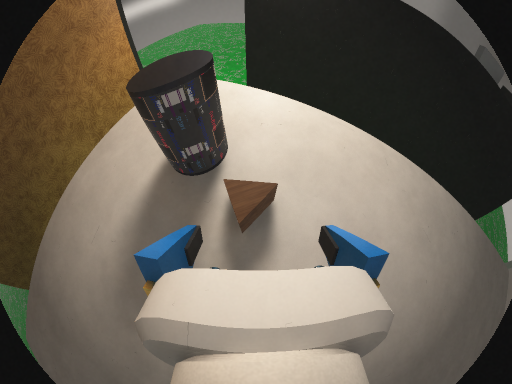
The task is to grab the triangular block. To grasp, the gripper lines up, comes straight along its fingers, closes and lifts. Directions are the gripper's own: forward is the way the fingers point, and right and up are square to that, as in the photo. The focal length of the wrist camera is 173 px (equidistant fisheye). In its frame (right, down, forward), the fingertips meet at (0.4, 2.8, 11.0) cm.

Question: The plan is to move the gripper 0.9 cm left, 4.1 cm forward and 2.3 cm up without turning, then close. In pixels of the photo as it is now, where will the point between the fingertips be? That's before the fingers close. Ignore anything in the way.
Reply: (249, 183)

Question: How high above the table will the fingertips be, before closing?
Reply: 3.1 cm

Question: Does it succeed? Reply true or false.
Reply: true

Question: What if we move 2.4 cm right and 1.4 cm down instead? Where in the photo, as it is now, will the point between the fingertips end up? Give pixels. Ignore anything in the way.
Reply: (295, 250)
